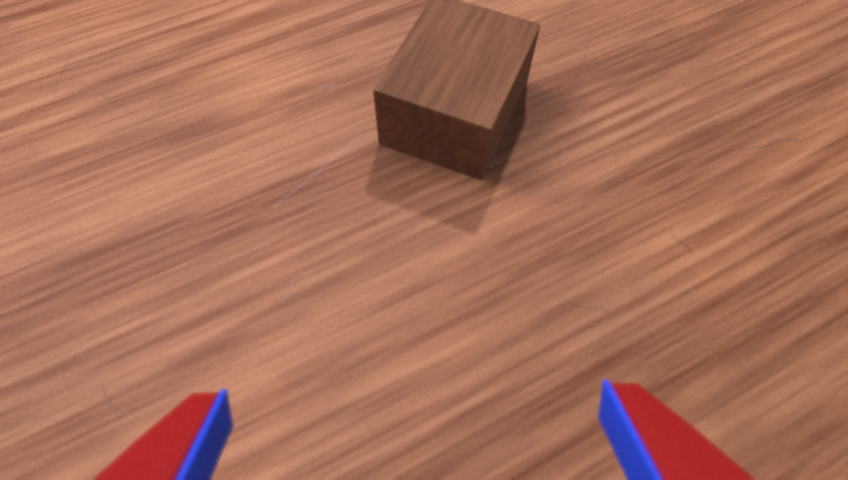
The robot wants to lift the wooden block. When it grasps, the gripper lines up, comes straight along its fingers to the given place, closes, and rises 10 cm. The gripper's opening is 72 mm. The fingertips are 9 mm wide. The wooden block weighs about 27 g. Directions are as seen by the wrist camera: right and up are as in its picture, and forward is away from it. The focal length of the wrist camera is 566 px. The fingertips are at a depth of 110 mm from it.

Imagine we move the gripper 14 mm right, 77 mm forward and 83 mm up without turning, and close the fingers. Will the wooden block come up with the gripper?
Yes

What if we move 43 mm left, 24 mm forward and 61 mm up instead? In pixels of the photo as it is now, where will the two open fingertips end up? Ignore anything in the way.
(83, 120) and (388, 115)

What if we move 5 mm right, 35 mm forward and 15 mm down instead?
(297, 425) and (577, 419)

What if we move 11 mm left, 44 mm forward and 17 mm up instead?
(245, 296) and (509, 290)

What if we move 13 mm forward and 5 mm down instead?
(251, 413) and (581, 405)

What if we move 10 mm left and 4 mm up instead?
(178, 388) and (548, 379)

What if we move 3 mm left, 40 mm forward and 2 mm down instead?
(271, 372) and (543, 366)
